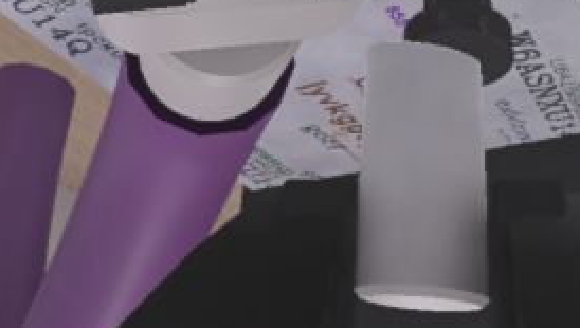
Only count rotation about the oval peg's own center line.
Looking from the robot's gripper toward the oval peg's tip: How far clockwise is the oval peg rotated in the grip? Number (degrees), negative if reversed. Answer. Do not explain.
13
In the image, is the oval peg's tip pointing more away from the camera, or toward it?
away
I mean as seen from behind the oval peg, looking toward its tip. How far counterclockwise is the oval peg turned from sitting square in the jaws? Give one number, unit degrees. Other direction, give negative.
-13
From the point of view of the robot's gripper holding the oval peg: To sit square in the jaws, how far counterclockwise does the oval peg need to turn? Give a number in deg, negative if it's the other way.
13
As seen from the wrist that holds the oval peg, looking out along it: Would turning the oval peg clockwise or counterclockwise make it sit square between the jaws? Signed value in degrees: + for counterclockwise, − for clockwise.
13
